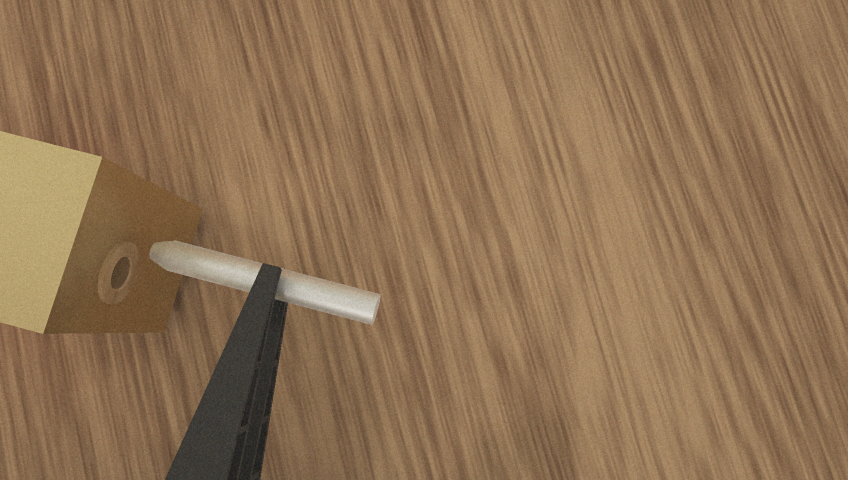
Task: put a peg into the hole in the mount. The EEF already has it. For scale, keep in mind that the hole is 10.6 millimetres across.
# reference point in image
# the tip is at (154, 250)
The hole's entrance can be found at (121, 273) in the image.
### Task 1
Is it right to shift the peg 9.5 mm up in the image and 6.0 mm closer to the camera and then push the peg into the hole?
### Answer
No. That move goes the wrong way. Shift the peg 9.5 mm down in the image and 6.0 mm closer to the camera. Then slide it straight in.
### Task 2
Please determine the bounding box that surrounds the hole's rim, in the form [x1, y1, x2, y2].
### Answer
[112, 257, 131, 289]
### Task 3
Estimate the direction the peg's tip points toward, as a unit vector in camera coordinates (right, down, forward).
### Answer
[-0.97, -0.25, 0.06]
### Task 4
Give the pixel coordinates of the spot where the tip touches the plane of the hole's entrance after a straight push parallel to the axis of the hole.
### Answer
(139, 247)
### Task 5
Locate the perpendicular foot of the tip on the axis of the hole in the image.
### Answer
(136, 277)
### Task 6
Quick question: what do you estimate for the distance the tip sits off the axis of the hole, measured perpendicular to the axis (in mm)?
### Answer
11.2 mm
